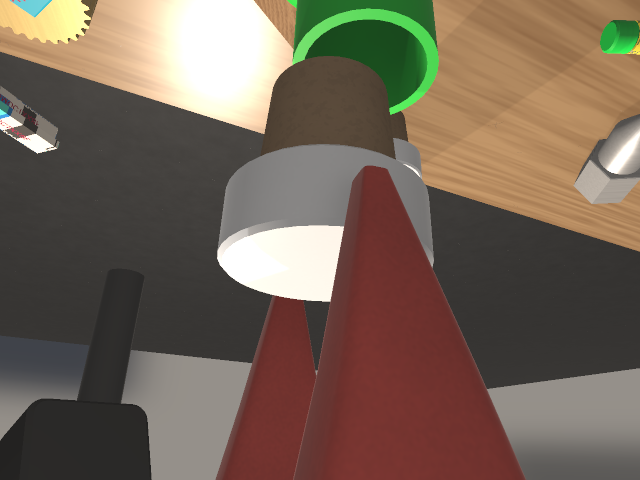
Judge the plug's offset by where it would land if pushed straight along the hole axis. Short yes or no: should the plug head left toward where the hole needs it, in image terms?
No
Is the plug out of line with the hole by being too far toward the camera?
Yes
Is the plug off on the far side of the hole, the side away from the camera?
No
